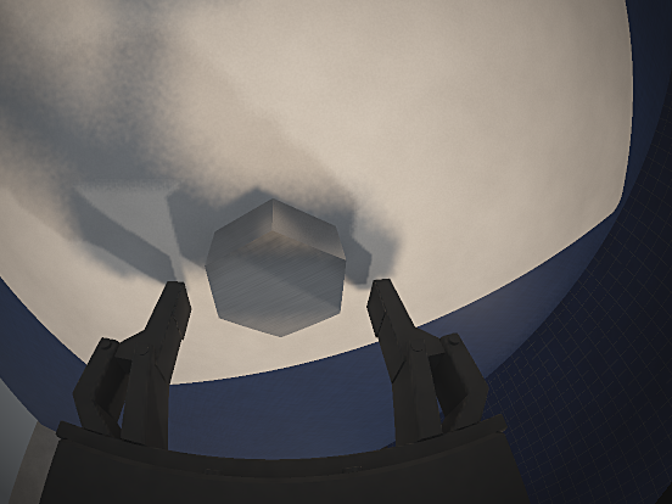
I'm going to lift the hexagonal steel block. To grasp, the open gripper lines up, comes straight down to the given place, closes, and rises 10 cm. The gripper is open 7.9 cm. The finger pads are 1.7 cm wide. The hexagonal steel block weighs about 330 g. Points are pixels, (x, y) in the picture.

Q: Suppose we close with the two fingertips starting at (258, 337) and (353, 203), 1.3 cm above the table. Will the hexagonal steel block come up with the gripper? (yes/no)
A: yes
